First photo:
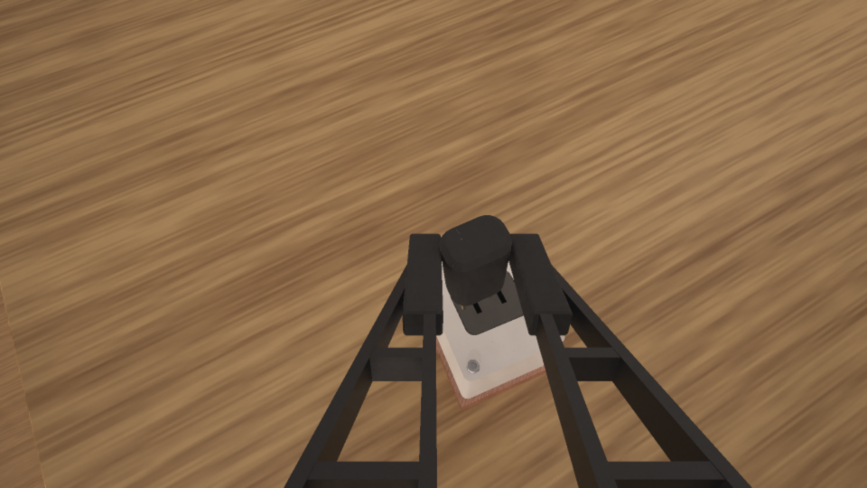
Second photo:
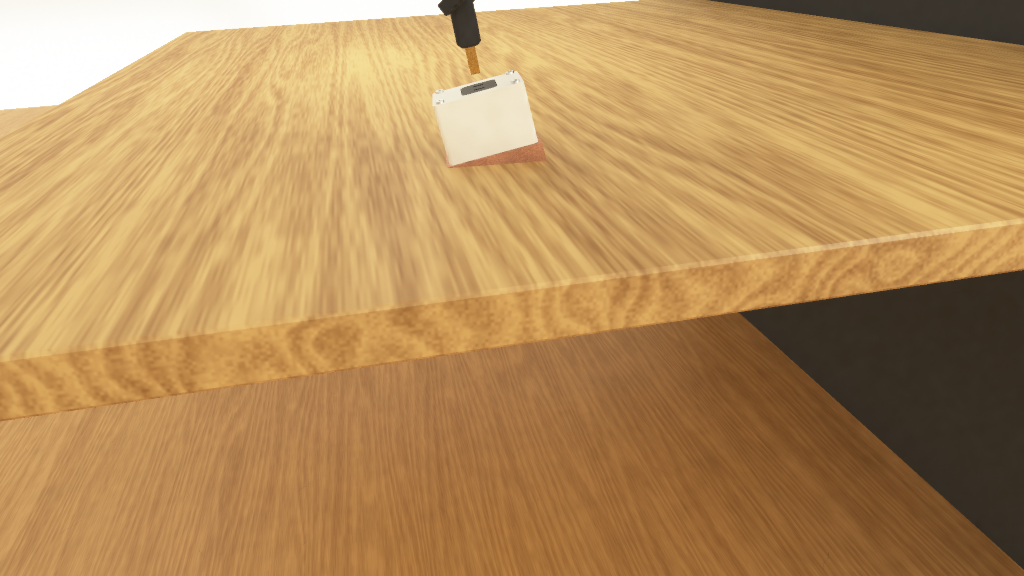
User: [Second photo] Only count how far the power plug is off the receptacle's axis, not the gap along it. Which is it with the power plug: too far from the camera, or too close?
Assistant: Too close to the camera, 8.1 mm.

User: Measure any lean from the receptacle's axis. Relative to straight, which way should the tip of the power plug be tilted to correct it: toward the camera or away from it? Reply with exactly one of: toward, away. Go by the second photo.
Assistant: toward

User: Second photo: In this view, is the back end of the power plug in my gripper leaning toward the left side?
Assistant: No
